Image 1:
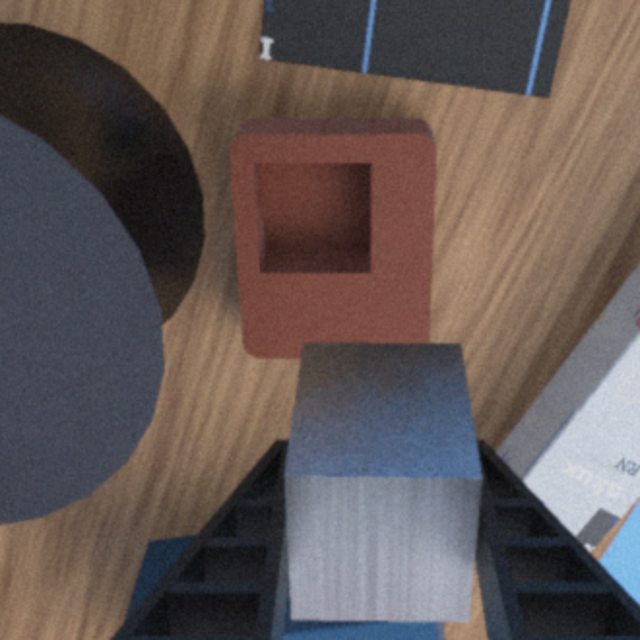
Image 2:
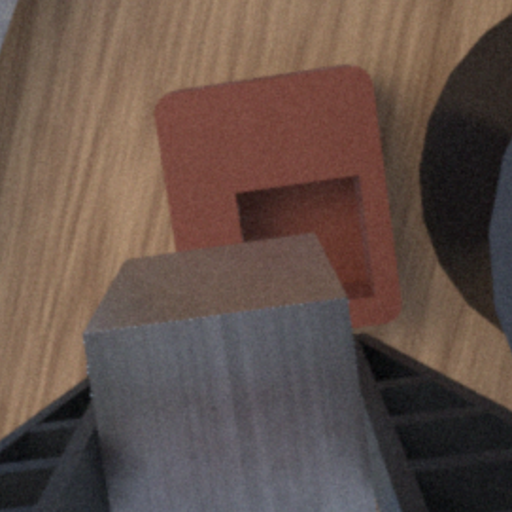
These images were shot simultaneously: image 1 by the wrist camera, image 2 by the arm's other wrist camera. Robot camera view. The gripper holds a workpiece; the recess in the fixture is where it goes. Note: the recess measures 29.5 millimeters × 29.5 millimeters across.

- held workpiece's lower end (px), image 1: (380, 409)
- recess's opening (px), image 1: (314, 219)
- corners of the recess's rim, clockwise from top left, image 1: (253, 163), (371, 162), (371, 273), (260, 273)
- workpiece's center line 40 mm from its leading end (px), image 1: (381, 551)
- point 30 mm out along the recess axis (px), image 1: (308, 263)
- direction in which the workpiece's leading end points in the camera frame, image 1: [0.02, -0.54, 0.84]
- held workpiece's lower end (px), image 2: (233, 339)
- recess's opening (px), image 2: (305, 244)
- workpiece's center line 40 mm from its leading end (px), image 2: (233, 444)
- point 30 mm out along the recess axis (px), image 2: (315, 276)
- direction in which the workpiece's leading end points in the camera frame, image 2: [0.03, -0.09, 1.00]
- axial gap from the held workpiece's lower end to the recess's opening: 85.2 mm
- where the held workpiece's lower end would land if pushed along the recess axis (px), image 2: (235, 226)
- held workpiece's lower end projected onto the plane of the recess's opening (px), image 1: (375, 245)
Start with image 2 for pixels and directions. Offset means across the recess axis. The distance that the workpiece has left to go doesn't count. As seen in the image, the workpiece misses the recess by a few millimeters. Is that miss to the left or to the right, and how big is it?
To the left, 16.7 mm
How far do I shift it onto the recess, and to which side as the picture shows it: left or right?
16.7 mm to the right
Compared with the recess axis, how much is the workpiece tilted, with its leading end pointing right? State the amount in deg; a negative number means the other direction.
0
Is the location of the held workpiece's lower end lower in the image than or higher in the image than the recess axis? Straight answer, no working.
higher
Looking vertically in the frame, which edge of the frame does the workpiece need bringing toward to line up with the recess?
The bottom edge
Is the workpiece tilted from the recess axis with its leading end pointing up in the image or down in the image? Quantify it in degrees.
down, 2 deg
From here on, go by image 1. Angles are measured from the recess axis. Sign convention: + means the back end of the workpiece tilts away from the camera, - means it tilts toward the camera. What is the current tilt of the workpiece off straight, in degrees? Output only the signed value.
+2
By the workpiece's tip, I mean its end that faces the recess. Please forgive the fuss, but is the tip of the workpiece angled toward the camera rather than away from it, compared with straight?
Yes
